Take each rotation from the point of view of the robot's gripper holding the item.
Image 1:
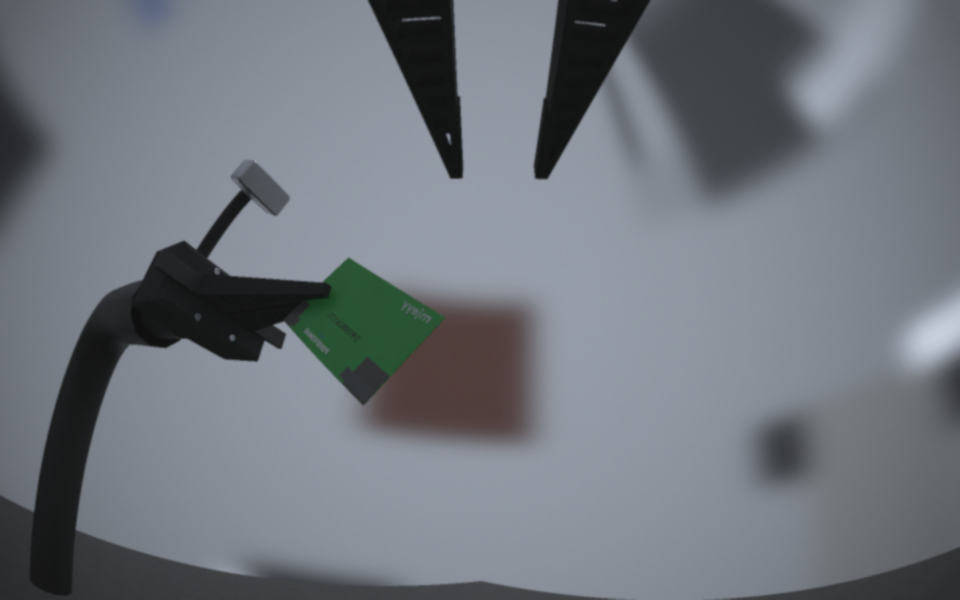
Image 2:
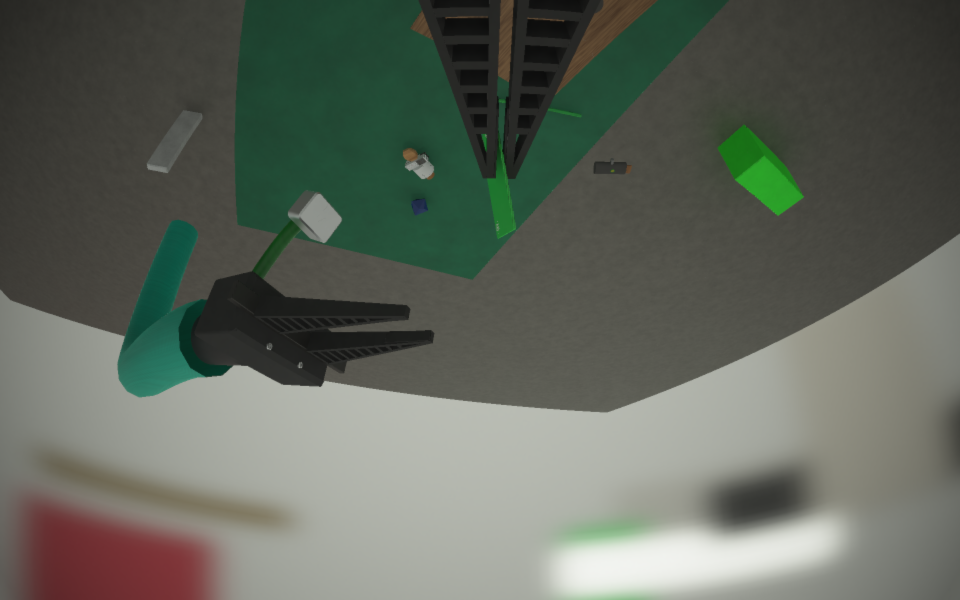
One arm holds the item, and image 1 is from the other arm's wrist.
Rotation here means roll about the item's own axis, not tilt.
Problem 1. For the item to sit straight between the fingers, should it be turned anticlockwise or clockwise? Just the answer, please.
clockwise

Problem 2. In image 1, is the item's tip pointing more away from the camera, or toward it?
toward
